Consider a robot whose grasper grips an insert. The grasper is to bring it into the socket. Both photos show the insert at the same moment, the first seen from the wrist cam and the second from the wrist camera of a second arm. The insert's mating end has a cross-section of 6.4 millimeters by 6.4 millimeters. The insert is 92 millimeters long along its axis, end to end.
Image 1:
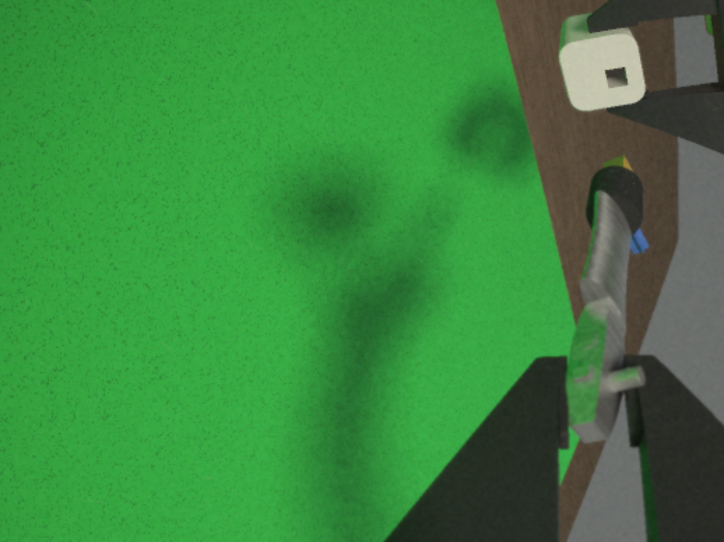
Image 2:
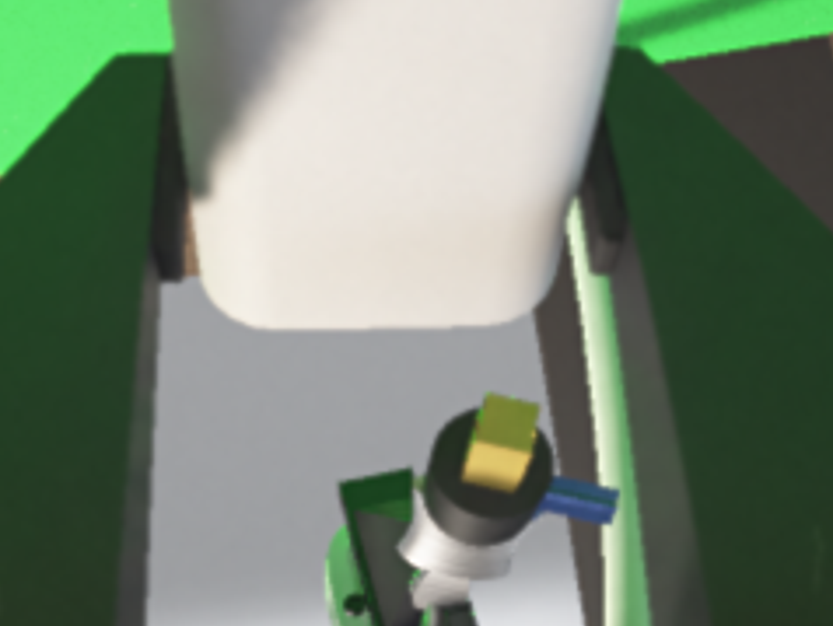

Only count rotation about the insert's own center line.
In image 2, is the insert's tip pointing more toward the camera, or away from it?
toward

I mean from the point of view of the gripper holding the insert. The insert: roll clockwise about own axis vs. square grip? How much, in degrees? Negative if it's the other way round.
-28

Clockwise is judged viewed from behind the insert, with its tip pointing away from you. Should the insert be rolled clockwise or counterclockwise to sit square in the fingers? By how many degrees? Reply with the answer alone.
28° clockwise
